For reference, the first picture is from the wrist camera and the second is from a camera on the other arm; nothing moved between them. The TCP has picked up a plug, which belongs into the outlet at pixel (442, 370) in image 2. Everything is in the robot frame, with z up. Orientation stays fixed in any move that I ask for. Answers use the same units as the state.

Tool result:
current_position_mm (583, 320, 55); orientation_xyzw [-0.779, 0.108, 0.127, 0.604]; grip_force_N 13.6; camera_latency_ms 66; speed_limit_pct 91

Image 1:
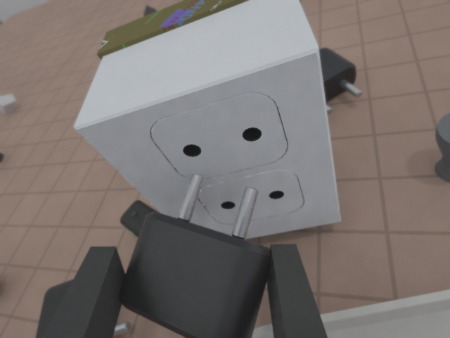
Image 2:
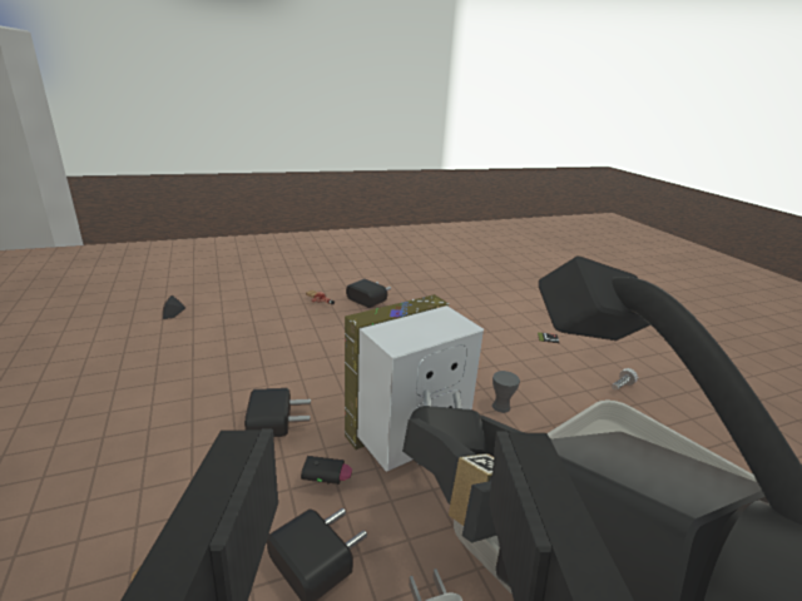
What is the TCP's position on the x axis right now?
583
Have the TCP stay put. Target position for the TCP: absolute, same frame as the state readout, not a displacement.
(583, 320, 55)
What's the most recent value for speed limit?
91%
